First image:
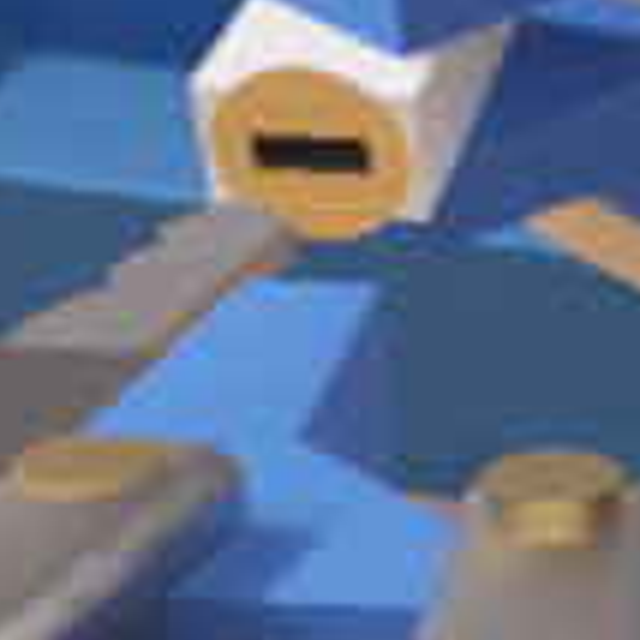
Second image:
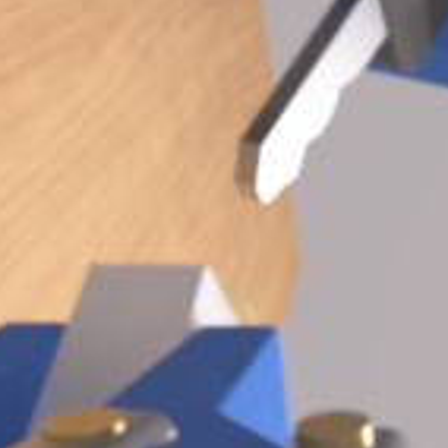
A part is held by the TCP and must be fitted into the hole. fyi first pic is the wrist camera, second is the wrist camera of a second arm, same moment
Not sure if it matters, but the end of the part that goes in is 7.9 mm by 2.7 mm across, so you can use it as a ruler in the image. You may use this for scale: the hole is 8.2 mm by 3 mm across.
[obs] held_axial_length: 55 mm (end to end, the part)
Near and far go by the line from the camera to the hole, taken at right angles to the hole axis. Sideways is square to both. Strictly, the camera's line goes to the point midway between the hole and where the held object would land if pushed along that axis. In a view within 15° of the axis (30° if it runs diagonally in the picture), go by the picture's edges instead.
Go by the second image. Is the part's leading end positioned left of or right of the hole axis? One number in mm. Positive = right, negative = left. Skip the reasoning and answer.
3

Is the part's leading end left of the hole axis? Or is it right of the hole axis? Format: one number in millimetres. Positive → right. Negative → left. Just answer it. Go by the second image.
3

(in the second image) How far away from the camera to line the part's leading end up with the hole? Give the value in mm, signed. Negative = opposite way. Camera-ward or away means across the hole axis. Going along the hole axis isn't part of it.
2

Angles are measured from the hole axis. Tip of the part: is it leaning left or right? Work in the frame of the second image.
Left.

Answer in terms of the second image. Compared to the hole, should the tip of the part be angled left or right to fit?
Right.
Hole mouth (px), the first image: [311, 153]
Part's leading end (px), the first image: [245, 222]
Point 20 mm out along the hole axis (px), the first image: [223, 306]
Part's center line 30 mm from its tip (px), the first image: [52, 382]
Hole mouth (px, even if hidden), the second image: [179, 314]
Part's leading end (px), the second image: [249, 192]
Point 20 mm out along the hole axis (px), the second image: [227, 157]
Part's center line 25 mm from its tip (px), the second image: [352, 32]
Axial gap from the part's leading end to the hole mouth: 15 mm
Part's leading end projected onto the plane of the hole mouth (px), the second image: [214, 313]
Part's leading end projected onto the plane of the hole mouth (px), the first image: [309, 112]

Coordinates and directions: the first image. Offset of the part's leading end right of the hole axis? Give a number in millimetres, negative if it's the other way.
-1

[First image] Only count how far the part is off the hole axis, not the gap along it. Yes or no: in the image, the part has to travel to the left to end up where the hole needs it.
No
